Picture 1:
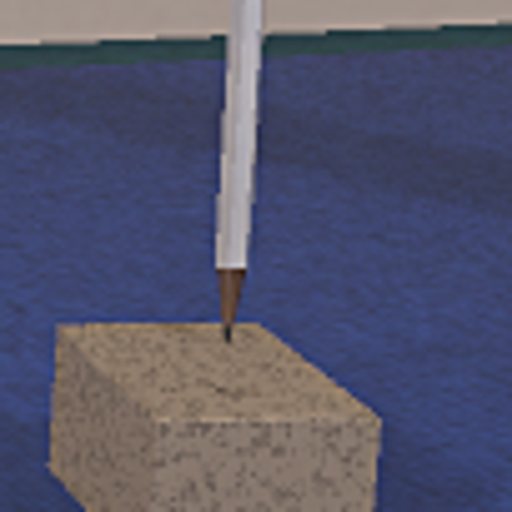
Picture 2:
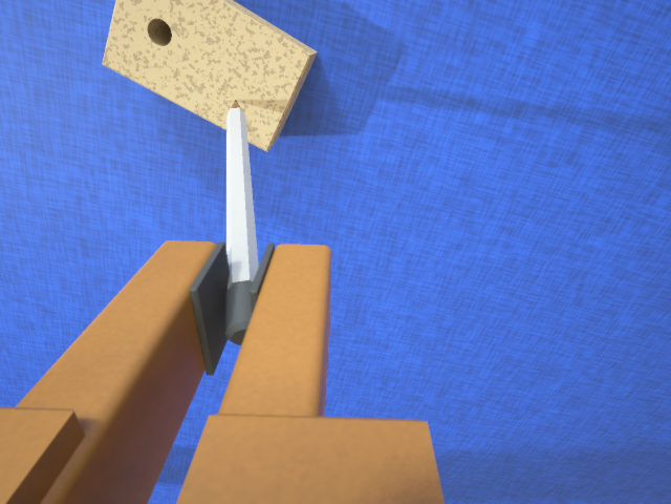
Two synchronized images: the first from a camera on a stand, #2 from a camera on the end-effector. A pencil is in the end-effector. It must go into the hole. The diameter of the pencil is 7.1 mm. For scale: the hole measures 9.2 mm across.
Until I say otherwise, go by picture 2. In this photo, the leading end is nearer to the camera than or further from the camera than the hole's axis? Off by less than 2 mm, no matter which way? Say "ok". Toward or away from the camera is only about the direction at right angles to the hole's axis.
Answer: Nearer
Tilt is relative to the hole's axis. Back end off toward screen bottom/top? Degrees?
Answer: Toward screen bottom, 15°
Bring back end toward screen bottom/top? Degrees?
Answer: Toward screen top, 15°
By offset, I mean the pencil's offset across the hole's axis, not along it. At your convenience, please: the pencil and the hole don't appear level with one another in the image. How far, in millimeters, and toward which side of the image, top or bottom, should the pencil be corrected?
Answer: Toward the top, 28 mm
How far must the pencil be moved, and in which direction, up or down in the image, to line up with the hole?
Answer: 28 mm up
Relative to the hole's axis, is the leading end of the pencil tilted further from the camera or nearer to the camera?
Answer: Further
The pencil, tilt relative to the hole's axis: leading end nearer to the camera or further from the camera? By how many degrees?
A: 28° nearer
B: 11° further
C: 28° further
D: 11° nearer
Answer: B
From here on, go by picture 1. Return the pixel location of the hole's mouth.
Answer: [238, 392]
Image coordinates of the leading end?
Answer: [226, 345]
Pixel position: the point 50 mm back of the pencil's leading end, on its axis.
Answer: [241, 104]
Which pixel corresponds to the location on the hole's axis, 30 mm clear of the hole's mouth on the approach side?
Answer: [250, 242]
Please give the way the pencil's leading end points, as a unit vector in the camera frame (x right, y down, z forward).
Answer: [-0.07, 1.00, -0.05]
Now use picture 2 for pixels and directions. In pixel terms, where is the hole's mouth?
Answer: [159, 32]
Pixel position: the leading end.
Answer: [235, 100]
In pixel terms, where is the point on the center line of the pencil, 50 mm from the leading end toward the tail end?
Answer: [238, 160]
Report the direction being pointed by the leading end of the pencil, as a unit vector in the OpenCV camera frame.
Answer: [-0.22, -0.66, 0.72]
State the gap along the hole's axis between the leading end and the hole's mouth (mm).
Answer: 0 mm
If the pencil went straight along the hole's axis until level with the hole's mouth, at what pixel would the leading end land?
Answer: [235, 100]
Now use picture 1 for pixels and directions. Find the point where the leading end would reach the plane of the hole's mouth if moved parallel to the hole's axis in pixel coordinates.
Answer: [226, 346]
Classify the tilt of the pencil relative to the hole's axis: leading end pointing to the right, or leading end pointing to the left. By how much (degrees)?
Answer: Right, 1°
